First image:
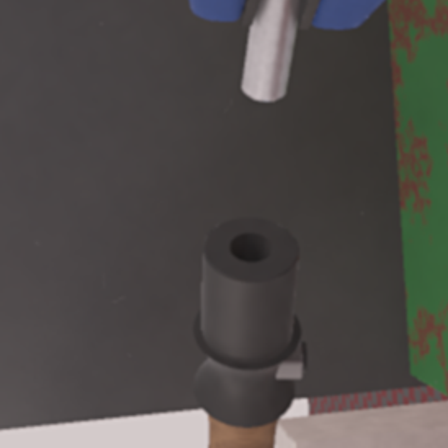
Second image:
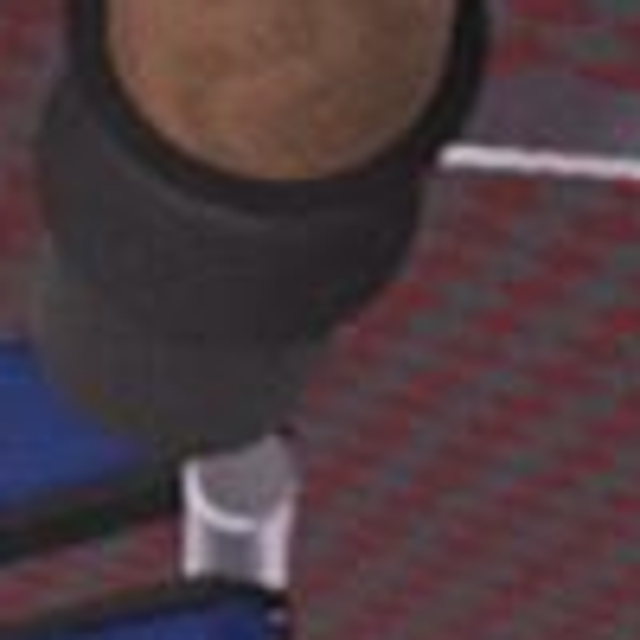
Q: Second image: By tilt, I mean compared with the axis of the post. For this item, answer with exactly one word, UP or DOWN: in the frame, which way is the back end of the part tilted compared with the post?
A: UP

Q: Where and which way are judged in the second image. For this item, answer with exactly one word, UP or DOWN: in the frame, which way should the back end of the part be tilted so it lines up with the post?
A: DOWN

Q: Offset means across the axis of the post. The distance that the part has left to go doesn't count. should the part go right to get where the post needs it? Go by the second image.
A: yes

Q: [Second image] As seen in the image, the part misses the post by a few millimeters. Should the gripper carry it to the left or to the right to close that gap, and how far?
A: To the right, 3.1 mm

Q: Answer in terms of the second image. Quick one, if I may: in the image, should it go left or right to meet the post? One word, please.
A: right

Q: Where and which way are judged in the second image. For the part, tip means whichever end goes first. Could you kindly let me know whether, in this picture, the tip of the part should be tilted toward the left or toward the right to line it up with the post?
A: The tip should be tilted toward the right.

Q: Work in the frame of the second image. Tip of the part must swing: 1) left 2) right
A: 2

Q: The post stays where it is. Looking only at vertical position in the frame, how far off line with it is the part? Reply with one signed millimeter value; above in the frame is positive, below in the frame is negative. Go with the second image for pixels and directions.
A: +1.3 mm
